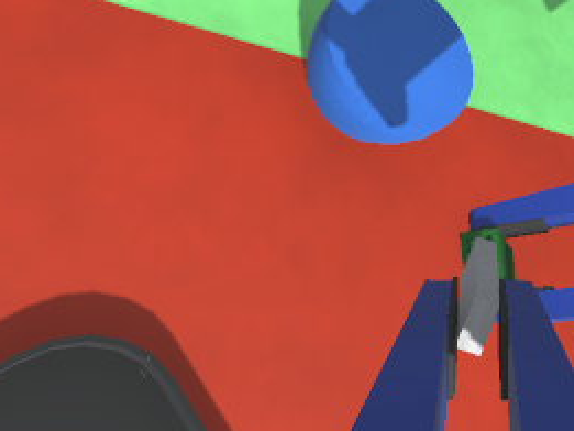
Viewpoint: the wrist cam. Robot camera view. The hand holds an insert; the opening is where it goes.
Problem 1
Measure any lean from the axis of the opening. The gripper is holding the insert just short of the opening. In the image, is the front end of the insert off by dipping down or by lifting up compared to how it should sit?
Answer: up
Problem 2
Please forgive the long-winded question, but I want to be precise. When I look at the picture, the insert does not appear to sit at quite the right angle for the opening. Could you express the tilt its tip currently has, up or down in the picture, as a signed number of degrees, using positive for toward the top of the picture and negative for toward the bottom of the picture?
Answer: +28°
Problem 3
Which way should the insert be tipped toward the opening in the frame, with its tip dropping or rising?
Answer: dropping
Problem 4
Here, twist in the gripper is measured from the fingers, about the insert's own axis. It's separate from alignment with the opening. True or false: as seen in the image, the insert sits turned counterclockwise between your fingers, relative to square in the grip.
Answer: False
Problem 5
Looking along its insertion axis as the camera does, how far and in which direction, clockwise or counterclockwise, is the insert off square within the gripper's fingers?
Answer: It's 20° clockwise off square in the fingers.
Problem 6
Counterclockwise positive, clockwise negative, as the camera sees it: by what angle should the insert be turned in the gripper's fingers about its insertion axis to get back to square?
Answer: 20°
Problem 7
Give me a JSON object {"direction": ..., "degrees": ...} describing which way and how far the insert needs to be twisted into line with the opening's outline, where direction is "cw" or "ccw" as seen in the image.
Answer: {"direction": "ccw", "degrees": 30}
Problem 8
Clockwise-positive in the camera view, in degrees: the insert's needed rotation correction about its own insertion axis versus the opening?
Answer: -30°
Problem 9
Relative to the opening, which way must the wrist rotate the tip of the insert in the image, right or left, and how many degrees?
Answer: Right, 8 degrees
